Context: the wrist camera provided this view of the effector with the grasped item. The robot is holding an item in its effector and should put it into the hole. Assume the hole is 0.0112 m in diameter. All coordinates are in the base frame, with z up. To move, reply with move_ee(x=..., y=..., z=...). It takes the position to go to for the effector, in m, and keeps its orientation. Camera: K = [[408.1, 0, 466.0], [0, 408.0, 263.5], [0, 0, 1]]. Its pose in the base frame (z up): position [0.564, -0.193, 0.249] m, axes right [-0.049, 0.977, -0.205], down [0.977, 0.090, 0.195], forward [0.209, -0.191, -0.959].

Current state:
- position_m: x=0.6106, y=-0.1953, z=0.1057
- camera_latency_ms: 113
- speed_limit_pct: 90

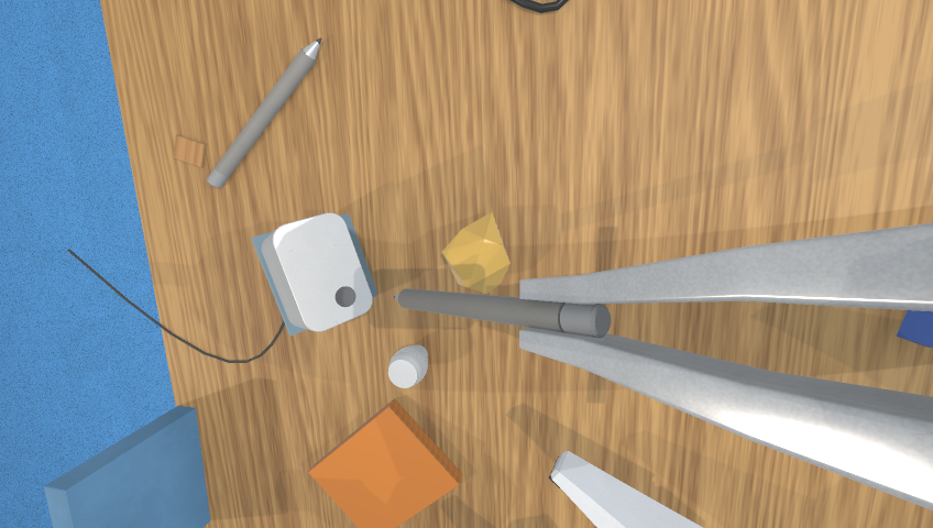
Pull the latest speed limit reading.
90%

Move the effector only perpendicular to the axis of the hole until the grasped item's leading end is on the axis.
move_ee(x=0.6074, y=-0.2135, z=0.1232)
